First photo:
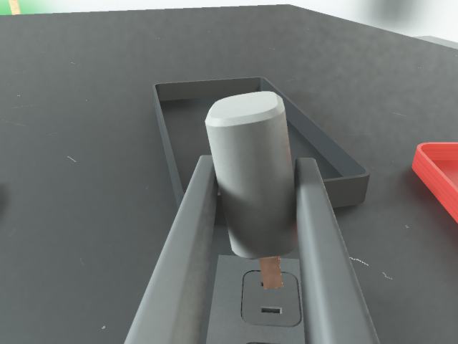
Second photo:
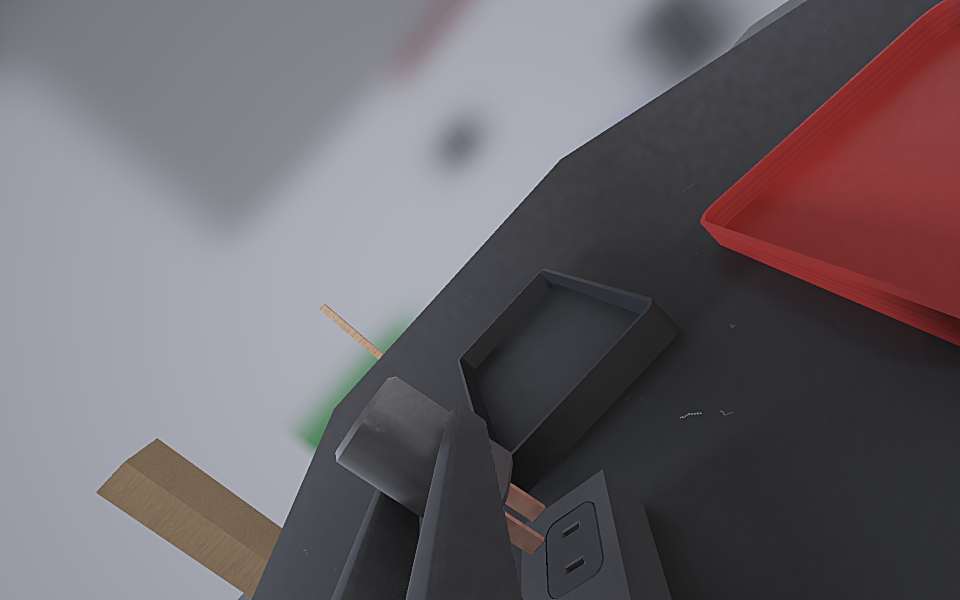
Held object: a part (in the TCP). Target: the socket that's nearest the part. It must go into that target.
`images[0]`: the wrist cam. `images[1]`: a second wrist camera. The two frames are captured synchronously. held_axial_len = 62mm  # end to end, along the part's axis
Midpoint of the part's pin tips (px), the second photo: (539, 530)
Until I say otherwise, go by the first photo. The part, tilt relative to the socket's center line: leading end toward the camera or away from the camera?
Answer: Toward
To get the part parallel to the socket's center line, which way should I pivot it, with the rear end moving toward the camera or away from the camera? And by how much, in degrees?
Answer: Toward, 4°
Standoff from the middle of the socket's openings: 14.2 mm
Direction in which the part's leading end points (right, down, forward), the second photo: [0.83, 0.56, 0.03]
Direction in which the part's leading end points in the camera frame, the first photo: [0.18, 0.90, 0.39]
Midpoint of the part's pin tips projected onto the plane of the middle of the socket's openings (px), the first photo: (270, 304)
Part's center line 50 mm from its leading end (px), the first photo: (250, 141)
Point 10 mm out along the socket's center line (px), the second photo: (549, 527)
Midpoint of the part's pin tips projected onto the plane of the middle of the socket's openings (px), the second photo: (572, 557)
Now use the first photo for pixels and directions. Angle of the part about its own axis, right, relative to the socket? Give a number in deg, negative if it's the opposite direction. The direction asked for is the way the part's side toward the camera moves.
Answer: 1
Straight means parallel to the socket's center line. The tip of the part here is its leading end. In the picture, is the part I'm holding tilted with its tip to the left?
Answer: No
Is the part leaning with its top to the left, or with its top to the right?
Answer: Top to the left
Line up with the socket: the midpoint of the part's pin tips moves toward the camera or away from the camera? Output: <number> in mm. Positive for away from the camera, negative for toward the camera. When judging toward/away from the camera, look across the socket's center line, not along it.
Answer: 3.7
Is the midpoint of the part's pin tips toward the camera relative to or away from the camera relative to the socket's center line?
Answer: Toward
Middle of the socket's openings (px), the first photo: (270, 296)
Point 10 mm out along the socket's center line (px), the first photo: (272, 276)
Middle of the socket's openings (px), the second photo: (572, 546)
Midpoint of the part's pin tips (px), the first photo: (272, 275)
